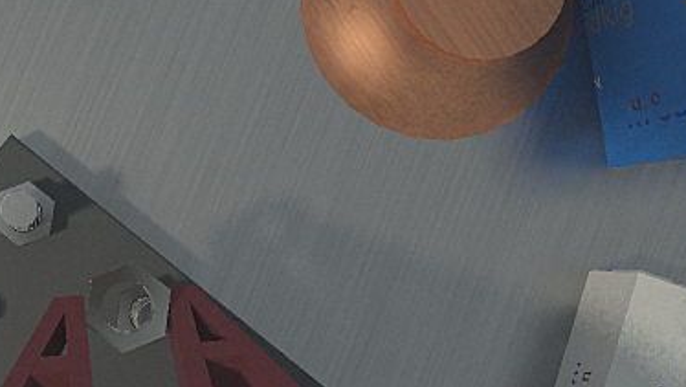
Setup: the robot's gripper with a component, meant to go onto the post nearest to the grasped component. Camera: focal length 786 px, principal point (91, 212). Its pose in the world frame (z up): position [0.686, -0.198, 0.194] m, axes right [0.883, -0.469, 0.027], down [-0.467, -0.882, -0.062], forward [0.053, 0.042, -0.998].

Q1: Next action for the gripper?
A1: Shift the component 7.8 mm to the right and 4.3 mm toward the bottom of the picture. Then push it straight on.
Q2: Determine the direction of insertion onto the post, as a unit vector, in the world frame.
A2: [0.00, 0.00, -1.00]
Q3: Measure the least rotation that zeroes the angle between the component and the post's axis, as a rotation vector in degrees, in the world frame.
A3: [1, 1, 0]
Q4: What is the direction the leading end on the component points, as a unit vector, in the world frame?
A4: [0.01, -0.02, -1.00]
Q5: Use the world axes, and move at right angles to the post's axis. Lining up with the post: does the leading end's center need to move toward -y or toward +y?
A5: -y
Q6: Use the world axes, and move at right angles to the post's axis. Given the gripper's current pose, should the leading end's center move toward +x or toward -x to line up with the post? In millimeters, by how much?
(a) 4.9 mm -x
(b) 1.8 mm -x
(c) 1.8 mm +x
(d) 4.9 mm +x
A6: d
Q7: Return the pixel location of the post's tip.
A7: (155, 319)
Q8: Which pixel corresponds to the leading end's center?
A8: (126, 305)
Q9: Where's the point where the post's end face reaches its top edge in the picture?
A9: (155, 300)
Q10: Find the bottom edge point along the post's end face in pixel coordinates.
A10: (155, 338)
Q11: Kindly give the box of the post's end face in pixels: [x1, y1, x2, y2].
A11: [136, 300, 174, 338]
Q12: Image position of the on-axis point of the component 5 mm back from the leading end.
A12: (127, 306)
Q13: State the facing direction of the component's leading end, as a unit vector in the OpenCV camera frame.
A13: [0.00, 0.07, 1.00]
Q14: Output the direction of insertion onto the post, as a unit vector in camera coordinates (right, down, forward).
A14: [-0.03, 0.06, 1.00]
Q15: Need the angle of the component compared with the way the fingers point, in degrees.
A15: 42 degrees
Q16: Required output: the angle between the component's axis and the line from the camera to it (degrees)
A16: 4 degrees
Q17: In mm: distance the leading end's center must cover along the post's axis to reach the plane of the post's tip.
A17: Unclear from nearly end-on: about 22 to 40 mm. A look from the side would settle it.
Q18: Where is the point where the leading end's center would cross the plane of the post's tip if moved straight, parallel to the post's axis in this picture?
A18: (116, 298)
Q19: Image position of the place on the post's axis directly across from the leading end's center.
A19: (172, 331)
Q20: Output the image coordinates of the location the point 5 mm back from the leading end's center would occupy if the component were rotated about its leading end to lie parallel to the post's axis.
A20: (128, 307)
